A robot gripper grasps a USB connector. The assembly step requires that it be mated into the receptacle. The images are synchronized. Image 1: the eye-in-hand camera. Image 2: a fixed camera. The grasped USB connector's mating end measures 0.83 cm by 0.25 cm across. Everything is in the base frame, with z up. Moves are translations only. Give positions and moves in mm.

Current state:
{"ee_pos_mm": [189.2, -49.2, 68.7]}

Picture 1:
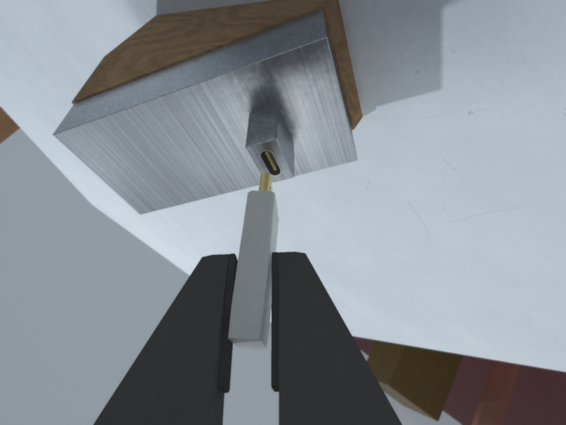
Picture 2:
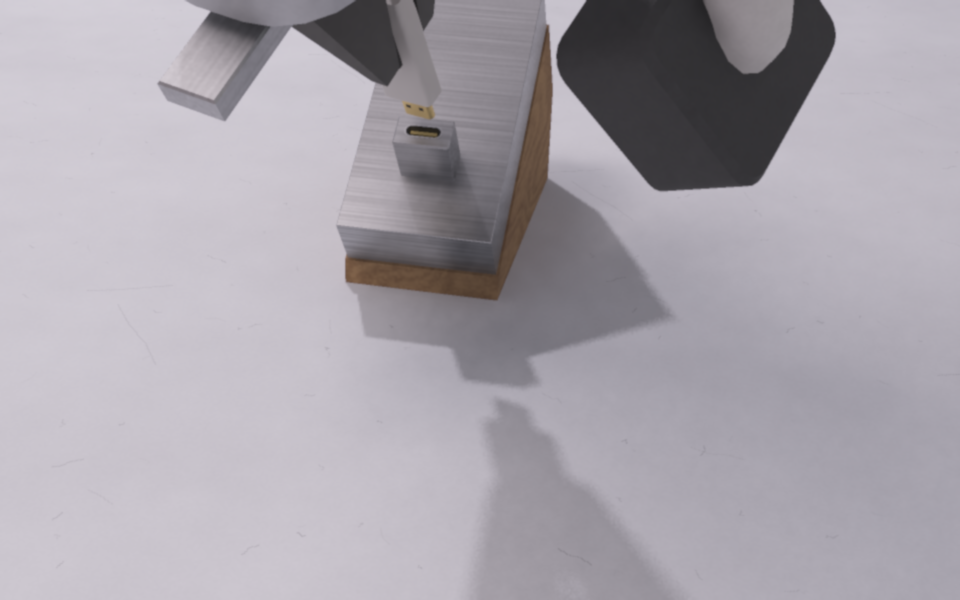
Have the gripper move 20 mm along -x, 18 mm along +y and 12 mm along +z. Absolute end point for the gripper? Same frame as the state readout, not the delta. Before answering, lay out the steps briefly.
Now at [189.2, -49.2, 68.7]
Move by [-20.0, 18.0, 12.0]
x: 189.2 - 20.0 = 169.2
y: -49.2 + 18.0 = -31.2
z: 68.7 + 12.0 = 80.7
Answer: [169.2, -31.2, 80.7]
